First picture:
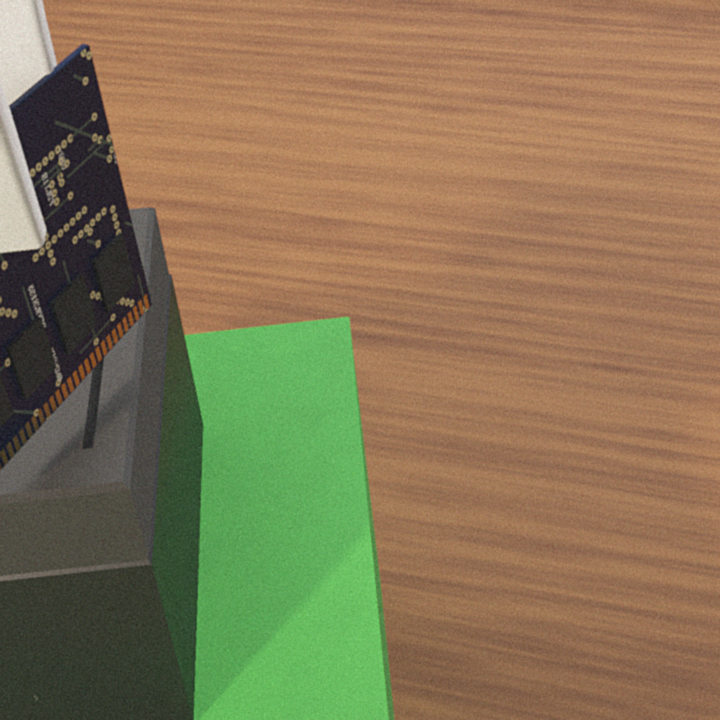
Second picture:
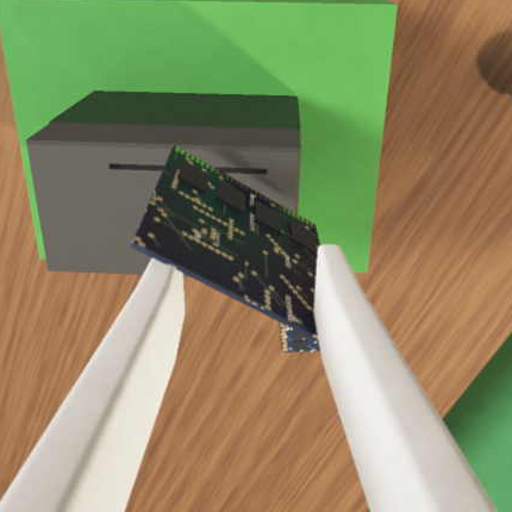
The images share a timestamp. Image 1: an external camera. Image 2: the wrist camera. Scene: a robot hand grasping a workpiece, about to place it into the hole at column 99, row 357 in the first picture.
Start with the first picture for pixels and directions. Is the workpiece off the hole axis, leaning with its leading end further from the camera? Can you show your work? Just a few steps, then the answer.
If it were straight, the workpiece would be seen about 52° from end-on
It's seen about 49° from end-on
Its back end leans 52 - 49 = 3° nearer to the camera, so its leading end points further from the camera
=> yes
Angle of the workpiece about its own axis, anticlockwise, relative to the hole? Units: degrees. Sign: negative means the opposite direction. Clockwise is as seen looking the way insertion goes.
-31
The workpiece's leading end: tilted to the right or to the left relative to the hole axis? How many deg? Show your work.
Leading end at [69, 392]
30 mm back along its center line: [34, 278]
If it were straight, that would be at [35, 273]
The difference has a component of 2.3 px to the left
At about 5.34 px/mm, that's 2.3 / 5.34 = 0.4 mm
Its back end leans asin(0.4 / 30) = 1° that way, so its leading end points to the right
=> 1° right
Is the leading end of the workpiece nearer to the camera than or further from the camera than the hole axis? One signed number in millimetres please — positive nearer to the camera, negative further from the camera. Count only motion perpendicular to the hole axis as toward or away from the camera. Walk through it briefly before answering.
The first picture: leading end at [69, 392], hole at [99, 357]
The second picture: leading end at [246, 187], hole at [187, 169]
Let g be the gap along the axis, d the offset away from the first picture's camera, and s the offset to the right in the first picture
s ≈ -8.0 mm
In the first picture it looks -5.4 mm out along the axis: 0.8 g + 0.6 d + 0.01 s = -5.4
In the second picture it looks 21.8 mm across the axis (right is positive): -0.78 d - 0.63 s = 21.8
Solving: g = 9.5 mm, d = -21.5 mm
=> +21.5
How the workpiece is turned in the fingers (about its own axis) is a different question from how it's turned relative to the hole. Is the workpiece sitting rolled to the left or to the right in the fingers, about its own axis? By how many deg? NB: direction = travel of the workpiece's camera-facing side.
31° left
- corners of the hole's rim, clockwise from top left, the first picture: [104, 280], [113, 279], [93, 447], [82, 448]
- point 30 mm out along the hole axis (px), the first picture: [69, 245]
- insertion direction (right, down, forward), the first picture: [0.09, 0.77, 0.63]
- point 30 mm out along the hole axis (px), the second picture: [170, 205]
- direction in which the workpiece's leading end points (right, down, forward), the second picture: [-0.01, -0.37, 0.93]
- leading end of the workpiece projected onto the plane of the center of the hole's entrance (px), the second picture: [247, 176]
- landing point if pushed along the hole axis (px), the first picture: [79, 426]
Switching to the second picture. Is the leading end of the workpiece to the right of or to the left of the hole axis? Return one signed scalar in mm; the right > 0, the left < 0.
+22.6
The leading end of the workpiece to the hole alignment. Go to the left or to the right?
left
